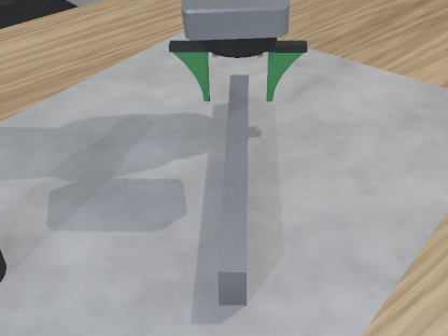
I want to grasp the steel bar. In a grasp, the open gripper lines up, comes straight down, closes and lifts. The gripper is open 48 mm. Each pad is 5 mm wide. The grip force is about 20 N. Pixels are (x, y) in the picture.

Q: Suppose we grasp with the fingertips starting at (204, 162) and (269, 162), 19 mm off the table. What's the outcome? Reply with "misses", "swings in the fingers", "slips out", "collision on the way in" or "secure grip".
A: secure grip
